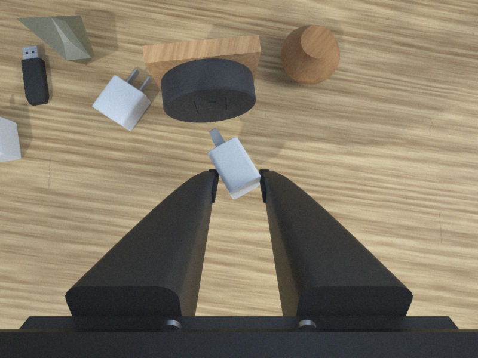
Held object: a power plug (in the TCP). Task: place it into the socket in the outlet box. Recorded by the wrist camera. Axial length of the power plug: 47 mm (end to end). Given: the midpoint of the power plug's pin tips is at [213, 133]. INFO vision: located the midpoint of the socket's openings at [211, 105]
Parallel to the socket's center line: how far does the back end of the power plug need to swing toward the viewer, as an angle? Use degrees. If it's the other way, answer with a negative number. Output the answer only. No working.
-12
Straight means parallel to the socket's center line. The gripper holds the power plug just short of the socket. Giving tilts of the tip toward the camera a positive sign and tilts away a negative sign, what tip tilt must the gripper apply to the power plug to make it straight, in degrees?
+12°
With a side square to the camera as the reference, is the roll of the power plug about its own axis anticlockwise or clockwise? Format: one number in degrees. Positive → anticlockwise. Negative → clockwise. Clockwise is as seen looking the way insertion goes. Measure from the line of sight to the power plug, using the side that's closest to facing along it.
-4
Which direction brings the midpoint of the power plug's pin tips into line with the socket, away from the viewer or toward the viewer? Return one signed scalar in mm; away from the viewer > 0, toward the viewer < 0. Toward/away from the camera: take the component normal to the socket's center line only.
-0.5
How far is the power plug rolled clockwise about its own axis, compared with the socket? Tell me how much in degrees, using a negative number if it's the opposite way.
-3
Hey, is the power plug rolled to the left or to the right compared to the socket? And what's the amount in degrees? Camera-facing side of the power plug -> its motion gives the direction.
3 degrees left
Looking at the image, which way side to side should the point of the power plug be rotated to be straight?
Right
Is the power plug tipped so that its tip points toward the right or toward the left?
Its tip points toward the left.
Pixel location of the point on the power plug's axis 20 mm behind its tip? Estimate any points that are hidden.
[227, 156]
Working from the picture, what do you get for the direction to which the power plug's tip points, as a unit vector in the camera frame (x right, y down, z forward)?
[-0.49, -0.84, 0.24]
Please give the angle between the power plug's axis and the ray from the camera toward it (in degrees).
65
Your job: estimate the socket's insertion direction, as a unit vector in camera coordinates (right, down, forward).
[-0.13, -0.99, 0.07]
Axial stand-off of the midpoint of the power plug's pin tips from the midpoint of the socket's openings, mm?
20.2 mm
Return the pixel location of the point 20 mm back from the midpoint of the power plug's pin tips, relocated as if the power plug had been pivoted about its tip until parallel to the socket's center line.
[217, 161]
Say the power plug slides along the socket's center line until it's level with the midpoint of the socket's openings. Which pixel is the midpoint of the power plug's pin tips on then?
[210, 106]
